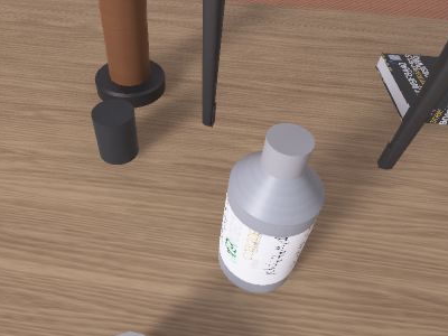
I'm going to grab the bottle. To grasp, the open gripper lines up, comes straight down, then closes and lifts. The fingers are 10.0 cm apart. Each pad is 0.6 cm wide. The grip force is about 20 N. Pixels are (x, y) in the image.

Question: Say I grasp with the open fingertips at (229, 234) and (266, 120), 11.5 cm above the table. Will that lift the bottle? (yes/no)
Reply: no
